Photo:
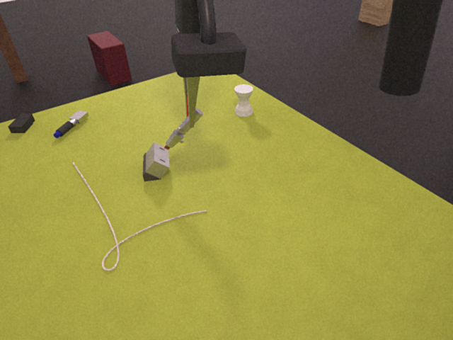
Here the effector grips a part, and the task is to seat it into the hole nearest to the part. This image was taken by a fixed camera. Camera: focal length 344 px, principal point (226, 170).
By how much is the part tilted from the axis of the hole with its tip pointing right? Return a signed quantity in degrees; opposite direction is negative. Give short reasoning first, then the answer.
Tip at (165, 148)
50 mm back along its center line: (187, 124)
If it were straight, that would be at (185, 122)
The difference has a component of 2.6 px right
At about 0.76 px/mm, that's 2.6 / 0.76 = 3.4 mm
Its rear end leans asin(3.4 / 50) = 4° that way, so its tip points left
Final answer: -4
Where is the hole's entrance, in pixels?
(162, 160)
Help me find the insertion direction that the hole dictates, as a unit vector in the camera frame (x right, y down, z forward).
[-0.61, 0.67, 0.43]
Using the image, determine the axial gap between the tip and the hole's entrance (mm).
20.8
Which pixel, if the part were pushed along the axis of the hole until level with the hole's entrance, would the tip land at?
(158, 158)
